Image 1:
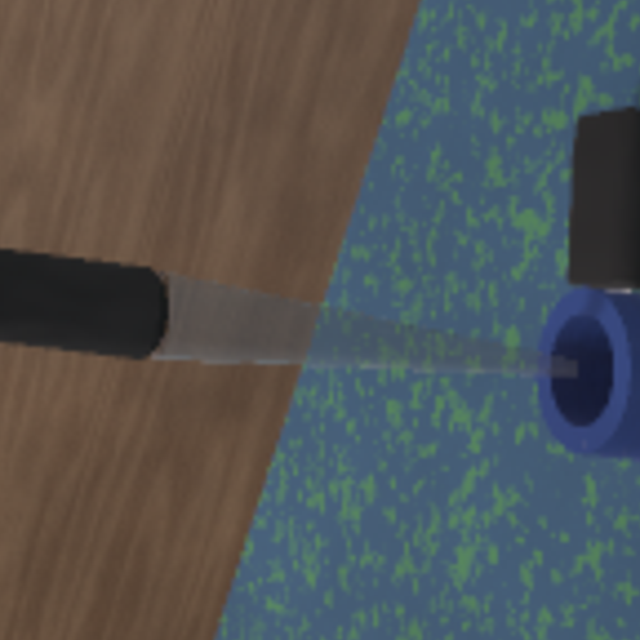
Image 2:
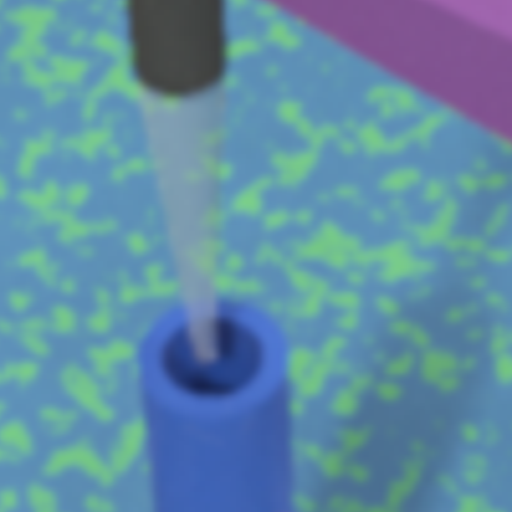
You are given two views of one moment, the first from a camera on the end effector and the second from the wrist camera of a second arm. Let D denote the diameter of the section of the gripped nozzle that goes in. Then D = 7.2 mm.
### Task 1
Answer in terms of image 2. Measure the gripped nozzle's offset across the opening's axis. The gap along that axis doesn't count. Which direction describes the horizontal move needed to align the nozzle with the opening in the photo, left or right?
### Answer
Right
